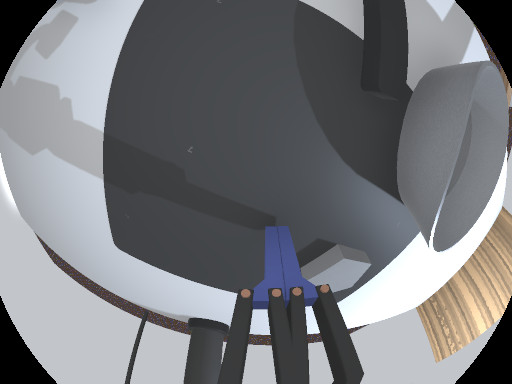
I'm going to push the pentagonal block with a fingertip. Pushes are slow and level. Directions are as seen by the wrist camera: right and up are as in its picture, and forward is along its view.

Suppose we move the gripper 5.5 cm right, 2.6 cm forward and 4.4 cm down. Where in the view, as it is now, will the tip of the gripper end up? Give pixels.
(326, 266)

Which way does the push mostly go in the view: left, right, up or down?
right

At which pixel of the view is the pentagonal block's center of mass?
(335, 273)

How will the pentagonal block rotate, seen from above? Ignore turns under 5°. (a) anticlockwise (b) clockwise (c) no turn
c
